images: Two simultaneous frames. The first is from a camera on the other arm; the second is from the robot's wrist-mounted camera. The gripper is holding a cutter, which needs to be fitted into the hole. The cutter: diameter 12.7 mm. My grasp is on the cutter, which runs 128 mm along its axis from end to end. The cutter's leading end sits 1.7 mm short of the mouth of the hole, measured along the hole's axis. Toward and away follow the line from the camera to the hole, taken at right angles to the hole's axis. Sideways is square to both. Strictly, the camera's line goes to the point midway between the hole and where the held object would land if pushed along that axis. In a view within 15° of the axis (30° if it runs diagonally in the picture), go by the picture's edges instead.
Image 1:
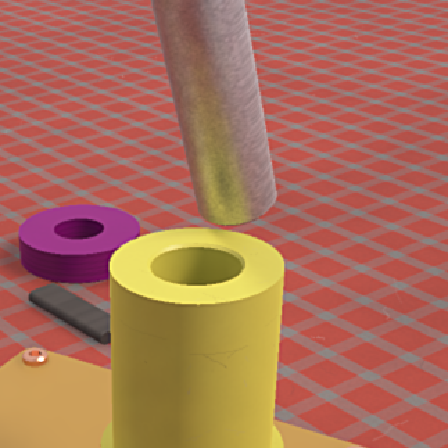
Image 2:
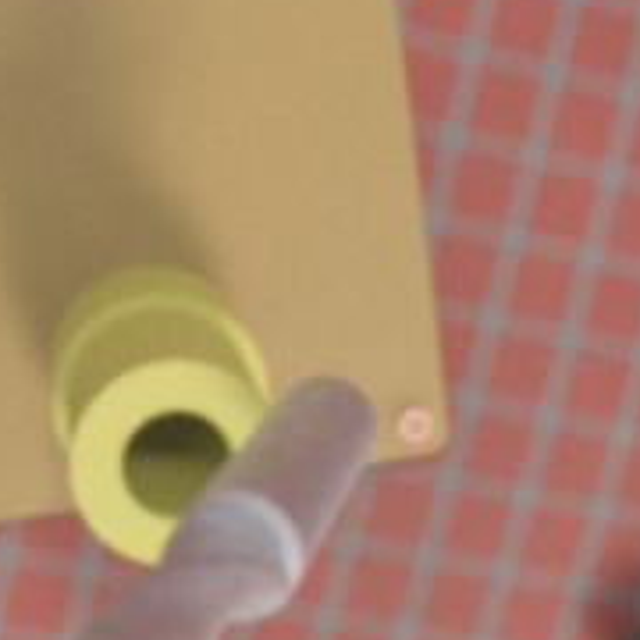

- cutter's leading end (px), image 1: (238, 206)
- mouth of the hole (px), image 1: (196, 263)
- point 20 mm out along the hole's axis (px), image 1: (199, 134)
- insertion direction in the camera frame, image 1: [0.06, 0.84, 0.55]
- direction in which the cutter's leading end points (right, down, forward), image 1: [0.29, 0.68, 0.68]
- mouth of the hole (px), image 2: (177, 465)
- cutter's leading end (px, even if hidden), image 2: (327, 424)
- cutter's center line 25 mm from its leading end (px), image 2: (292, 474)
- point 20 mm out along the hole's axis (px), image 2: (190, 514)
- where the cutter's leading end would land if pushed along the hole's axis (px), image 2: (325, 421)
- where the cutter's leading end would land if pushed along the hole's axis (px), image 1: (237, 216)

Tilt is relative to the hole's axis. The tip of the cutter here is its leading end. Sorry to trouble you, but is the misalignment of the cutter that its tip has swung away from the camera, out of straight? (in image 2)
Yes

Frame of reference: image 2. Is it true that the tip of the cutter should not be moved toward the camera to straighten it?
No

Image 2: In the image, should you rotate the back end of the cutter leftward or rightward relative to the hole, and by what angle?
Rightward, 15°

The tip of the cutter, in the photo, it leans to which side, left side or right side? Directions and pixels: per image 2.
right
